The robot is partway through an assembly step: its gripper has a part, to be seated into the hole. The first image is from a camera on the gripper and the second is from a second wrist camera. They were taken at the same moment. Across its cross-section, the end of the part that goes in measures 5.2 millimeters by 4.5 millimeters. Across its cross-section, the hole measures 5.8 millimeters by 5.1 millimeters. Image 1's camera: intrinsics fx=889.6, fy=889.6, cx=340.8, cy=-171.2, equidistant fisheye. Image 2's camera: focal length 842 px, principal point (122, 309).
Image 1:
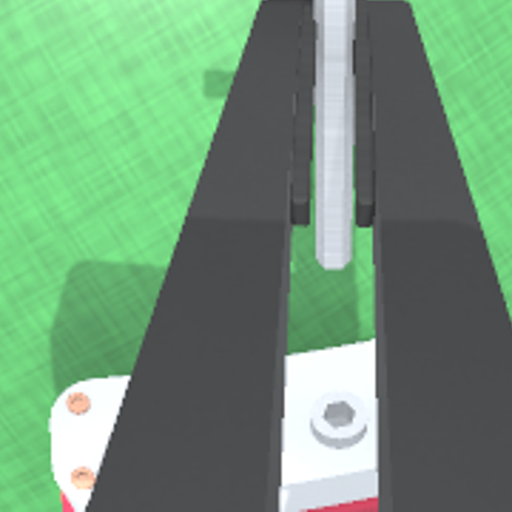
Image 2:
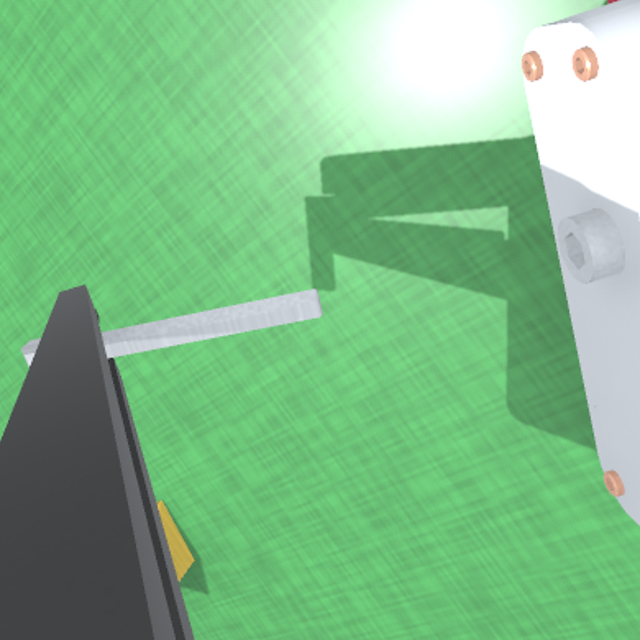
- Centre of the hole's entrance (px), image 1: (339, 414)
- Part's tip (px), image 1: (333, 260)
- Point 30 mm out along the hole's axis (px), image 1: (341, 327)
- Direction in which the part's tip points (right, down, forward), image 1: [-0.01, 0.97, 0.25]
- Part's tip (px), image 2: (319, 302)
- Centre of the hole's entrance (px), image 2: (574, 250)
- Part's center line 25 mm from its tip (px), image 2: (169, 332)
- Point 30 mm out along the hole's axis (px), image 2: (369, 311)
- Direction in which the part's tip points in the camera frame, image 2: [0.94, -0.20, -0.29]
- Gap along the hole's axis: 36 mm
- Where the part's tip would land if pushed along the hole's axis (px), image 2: (545, 234)
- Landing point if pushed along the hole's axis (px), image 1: (331, 372)
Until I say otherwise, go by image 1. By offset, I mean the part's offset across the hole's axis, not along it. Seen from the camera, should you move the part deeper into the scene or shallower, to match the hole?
Shallower
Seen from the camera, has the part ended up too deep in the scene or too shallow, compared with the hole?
Too deep
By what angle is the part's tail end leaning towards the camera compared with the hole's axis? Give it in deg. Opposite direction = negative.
-11
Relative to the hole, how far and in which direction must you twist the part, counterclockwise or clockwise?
Twist it 13° counterclockwise.
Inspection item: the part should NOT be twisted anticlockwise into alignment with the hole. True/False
False
